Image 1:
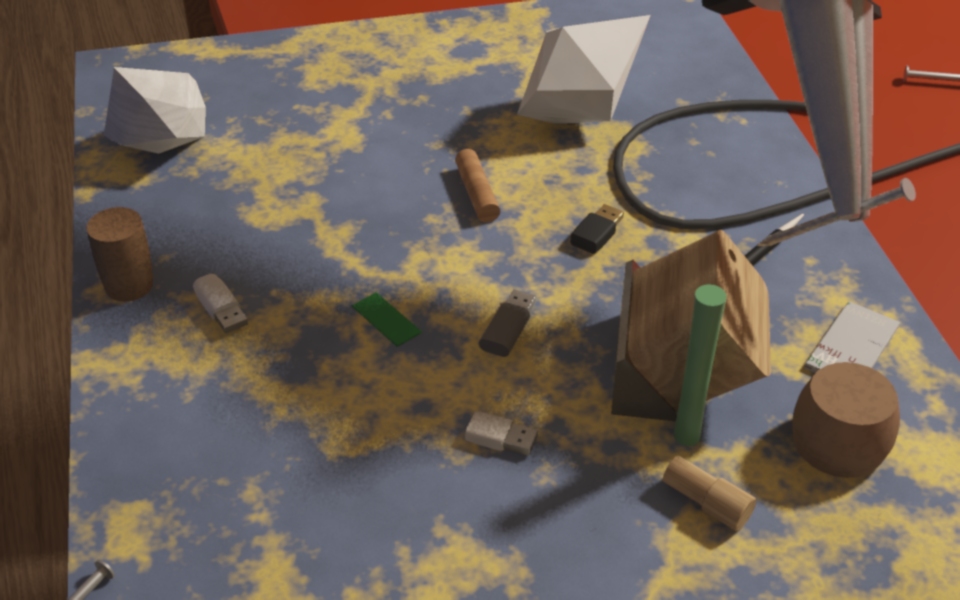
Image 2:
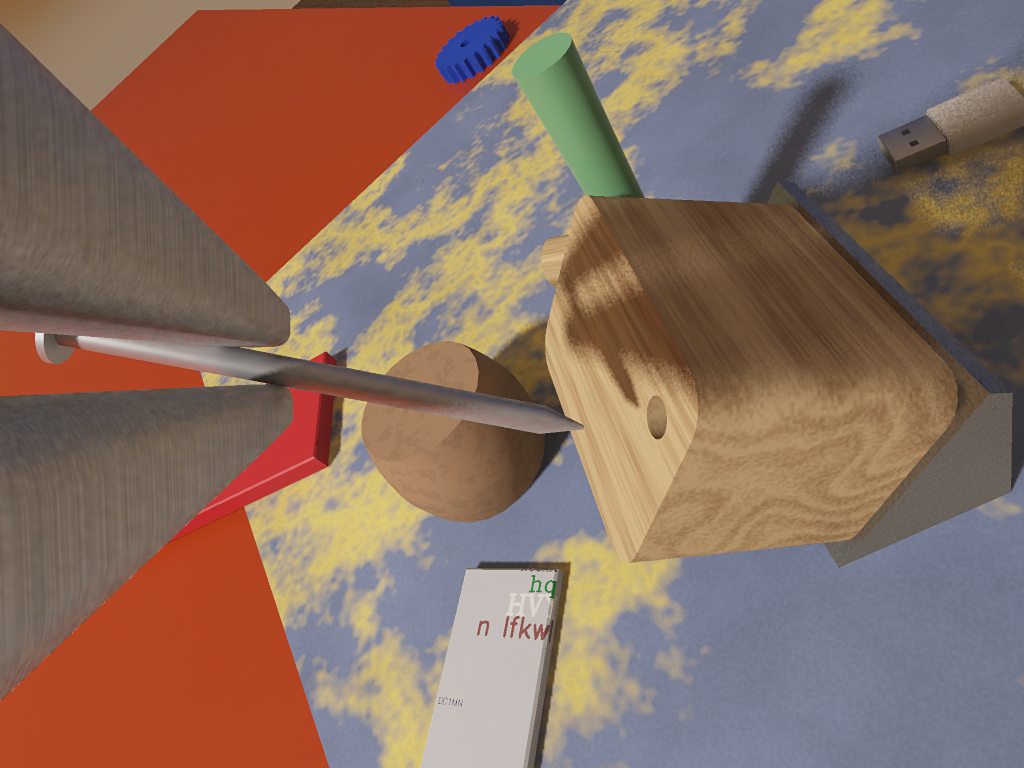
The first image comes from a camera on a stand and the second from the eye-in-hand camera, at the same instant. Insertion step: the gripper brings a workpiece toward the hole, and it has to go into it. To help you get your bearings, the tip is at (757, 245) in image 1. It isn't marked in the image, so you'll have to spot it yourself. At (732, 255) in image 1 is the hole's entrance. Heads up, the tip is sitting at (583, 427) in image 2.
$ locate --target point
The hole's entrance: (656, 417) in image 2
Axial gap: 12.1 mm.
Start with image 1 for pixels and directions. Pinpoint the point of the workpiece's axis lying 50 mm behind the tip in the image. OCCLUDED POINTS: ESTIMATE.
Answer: (855, 209)
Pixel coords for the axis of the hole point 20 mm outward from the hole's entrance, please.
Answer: (772, 237)
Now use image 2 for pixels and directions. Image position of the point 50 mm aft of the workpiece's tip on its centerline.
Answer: (244, 363)
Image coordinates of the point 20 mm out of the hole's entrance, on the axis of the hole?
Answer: (533, 422)
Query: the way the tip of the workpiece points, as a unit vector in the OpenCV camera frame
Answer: [0.97, 0.19, 0.14]
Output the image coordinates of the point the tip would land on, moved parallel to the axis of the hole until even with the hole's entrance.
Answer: (656, 423)
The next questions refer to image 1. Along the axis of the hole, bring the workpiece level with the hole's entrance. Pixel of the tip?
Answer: (733, 256)
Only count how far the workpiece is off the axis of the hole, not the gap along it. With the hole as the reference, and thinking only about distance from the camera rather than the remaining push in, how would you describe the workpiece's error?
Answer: Further from the camera than the target
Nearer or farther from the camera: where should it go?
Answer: nearer
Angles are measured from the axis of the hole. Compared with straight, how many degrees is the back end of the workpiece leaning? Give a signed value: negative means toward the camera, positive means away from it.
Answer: -13°
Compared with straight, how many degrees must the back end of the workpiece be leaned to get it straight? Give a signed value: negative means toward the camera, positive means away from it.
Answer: +13°
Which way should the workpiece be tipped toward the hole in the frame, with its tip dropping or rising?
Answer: dropping
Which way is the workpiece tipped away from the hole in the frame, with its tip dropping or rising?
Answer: rising
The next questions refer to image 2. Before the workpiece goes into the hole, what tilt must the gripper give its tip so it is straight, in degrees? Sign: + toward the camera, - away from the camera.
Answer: -6°
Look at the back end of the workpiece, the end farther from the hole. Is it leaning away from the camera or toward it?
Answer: Away
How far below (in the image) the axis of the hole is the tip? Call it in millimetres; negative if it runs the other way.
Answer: 1
